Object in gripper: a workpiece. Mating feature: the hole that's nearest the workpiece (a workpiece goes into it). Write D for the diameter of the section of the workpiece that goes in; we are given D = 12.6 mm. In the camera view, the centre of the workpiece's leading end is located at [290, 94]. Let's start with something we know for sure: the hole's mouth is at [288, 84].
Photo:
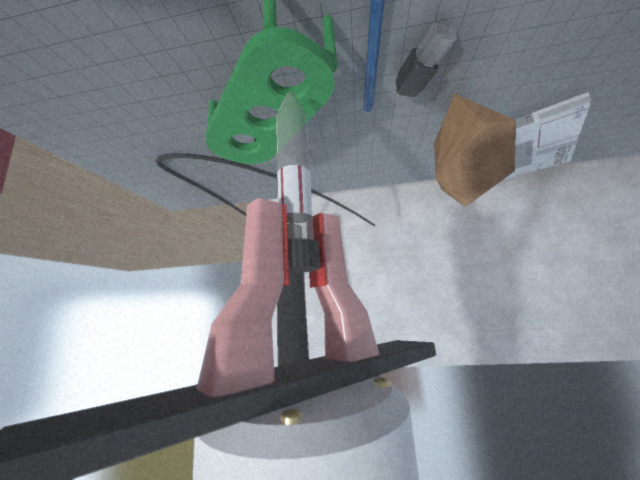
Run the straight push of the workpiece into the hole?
Yes. It's lined up and straight, so guide it straight in.

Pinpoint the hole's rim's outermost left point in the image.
[270, 84]

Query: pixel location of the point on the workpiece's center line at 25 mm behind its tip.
[292, 146]

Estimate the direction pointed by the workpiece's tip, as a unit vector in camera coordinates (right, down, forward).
[-0.06, -0.97, 0.25]

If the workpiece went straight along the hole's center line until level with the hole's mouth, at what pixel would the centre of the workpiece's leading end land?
[290, 82]

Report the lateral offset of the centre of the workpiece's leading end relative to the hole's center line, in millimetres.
1.3
